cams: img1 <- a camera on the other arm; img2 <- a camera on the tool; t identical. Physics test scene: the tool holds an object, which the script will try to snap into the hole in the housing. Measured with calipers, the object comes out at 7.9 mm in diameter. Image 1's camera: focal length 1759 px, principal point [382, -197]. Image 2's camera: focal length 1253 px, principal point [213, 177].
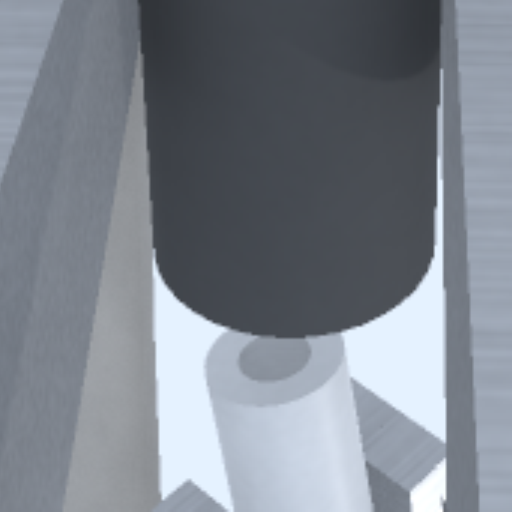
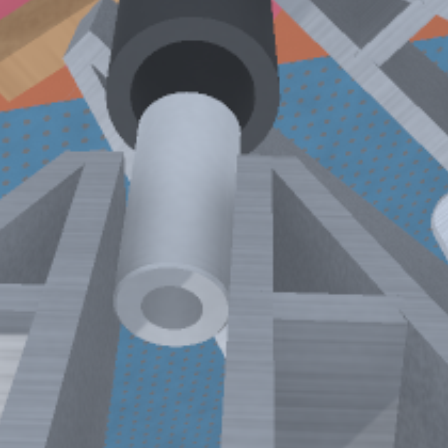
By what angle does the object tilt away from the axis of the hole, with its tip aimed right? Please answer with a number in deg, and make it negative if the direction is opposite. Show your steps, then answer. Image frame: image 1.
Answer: Tip at [274, 356]
10 mm back along its center line: [300, 493]
If it were straight, that would be at [277, 486]
The difference has a component of 23.1 px right
At about 17.22 px/mm, that's 23.1 / 17.22 = 1.3 mm
Its tail end leans asin(1.3 / 10) = 7° that way, so its tip points left
Answer: -7

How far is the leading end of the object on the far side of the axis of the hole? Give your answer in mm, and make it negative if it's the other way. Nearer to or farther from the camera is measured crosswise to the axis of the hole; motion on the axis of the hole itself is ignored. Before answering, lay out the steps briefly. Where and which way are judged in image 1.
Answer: Image 1: tip at [274, 356], hole at [294, 237]
Image 2: tip at [189, 133], hole at [192, 96]
Let g be the gap along the axis, d the offset away from image 1's camera, and s the offset to the right in image 1
s ≈ -1.2 mm
In image 1 it looks 6.4 mm out along the axis: 0.76 g - 0.65 d - 0.01 s = 6.4
In image 2 it looks -0.2 mm across the axis (right is positive): -0.71 d - 0.71 s = -0.2
Solving: g = 9.7 mm, d = 1.5 mm
Answer: 1.5

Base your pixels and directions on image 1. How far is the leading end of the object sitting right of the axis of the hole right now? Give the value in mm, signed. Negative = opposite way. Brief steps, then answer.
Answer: Tip at [274, 356], hole at [294, 237]
Gap along the axis ≈ 9.6 mm
Pushed straight in, it lands at [271, 220]
Its miss has a component of 23.2 px left
Scale that way ≈ 18.89 px/mm
Offset = 23.2 / 18.89 = 1.2 mm
Answer: -1.2

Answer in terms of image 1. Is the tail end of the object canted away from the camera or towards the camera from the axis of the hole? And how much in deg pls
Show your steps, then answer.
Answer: Tip at [274, 356]
10 mm back along its center line: [300, 493]
If it were straight, that would be at [277, 486]
The difference has a component of 9.9 px towards the camera
At about 13.62 px/mm, that's 9.9 / 13.62 = 0.7 mm
Its tail end leans asin(0.7 / 10) = 4° that way, so its tip points away from the camera
Answer: Towards, 4 deg
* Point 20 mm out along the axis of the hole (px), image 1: [299, 510]
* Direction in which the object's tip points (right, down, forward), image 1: [-0.13, -0.92, -0.38]
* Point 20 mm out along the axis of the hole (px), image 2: [189, 229]
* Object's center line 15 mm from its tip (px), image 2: [175, 269]
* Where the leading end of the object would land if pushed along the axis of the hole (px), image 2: [191, 76]

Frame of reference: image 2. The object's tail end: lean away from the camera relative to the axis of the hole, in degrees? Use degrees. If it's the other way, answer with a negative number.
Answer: 8

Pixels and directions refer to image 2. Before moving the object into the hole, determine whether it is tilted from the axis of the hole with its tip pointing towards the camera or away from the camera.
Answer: Towards
